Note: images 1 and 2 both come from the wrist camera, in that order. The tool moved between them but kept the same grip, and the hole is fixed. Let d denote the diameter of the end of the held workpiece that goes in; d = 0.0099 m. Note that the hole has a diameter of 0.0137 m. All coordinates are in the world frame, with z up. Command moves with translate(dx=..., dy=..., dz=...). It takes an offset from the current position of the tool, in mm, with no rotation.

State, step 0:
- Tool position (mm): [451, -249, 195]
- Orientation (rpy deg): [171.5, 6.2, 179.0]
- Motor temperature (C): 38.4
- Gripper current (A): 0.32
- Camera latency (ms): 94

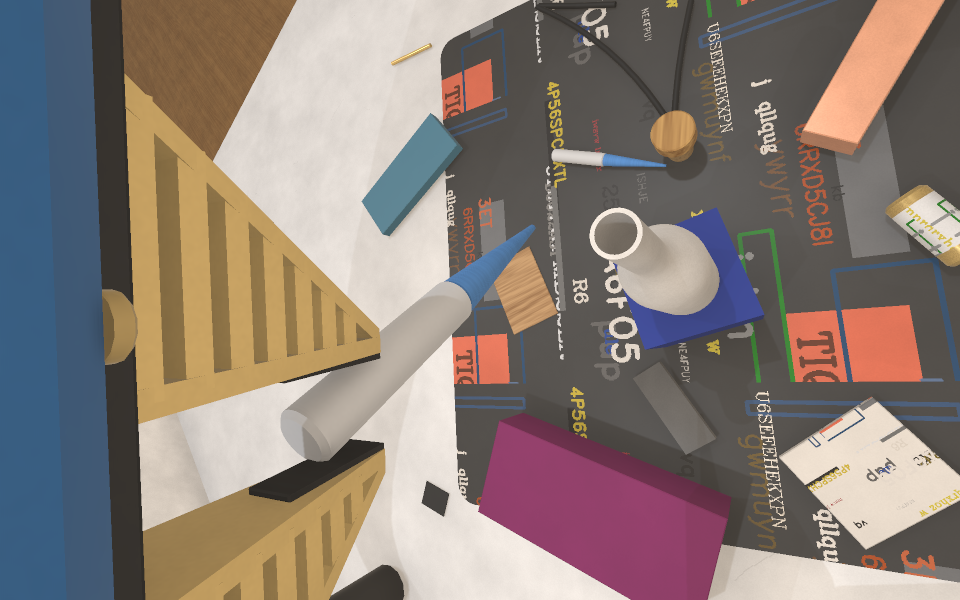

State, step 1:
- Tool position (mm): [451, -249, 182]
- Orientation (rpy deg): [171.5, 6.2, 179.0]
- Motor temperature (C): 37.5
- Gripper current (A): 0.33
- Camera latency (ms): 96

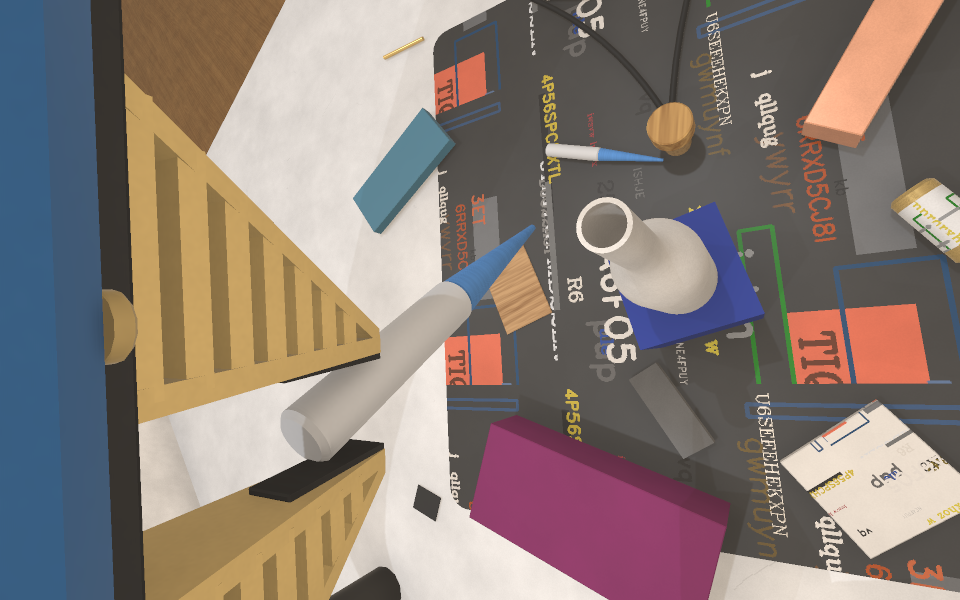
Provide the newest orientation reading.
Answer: [171.5, 6.2, 179.0]
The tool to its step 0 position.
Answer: translate(dx=0, dy=0, dz=13)
